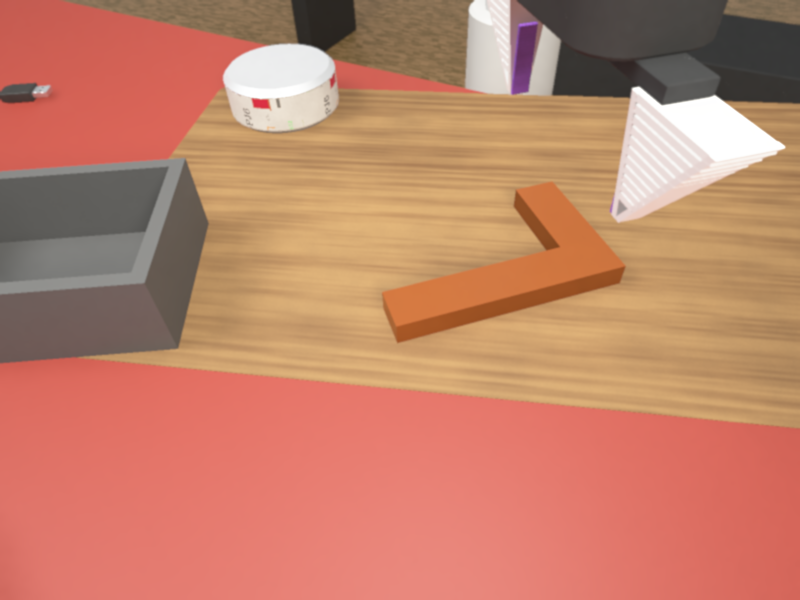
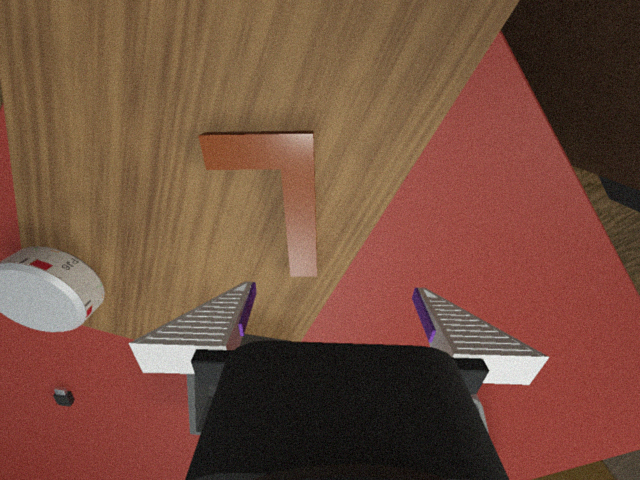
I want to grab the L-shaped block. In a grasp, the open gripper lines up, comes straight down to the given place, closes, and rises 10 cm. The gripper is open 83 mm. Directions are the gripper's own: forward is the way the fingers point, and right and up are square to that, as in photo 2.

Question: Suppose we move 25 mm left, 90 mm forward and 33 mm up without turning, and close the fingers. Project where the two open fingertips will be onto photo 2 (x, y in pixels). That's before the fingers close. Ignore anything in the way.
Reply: (243, 172) and (355, 176)

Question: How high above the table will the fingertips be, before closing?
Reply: 18 mm

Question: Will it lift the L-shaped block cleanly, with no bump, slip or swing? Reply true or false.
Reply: false
